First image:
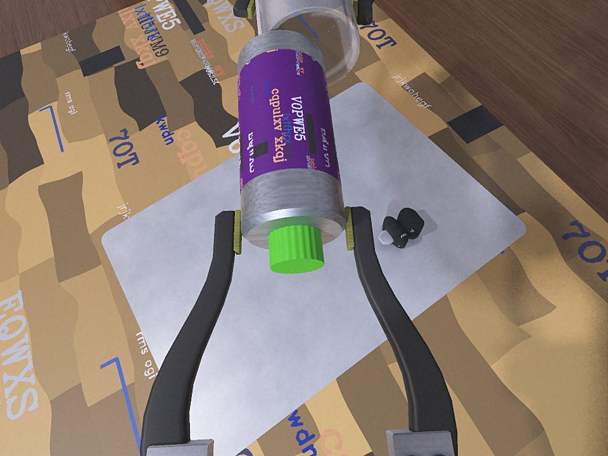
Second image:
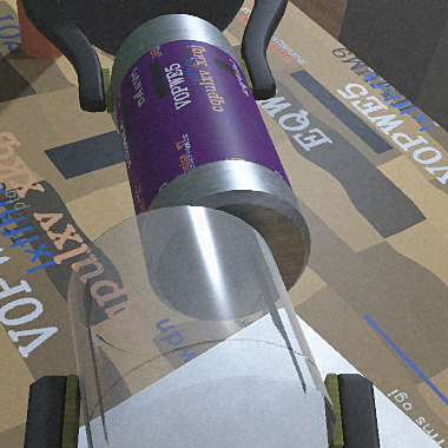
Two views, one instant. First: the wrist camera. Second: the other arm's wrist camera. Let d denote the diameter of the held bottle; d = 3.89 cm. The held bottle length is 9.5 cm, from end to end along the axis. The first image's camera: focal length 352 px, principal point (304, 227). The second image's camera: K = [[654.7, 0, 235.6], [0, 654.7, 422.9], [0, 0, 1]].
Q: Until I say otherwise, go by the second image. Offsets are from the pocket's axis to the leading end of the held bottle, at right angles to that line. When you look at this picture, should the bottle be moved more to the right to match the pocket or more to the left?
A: left

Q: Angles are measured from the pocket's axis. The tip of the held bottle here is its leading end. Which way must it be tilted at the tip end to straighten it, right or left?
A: right

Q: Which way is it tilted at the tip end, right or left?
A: left

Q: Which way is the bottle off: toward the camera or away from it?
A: Away from the camera, 3 mm.

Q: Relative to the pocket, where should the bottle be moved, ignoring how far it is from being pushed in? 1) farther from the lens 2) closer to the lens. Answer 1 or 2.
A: 2
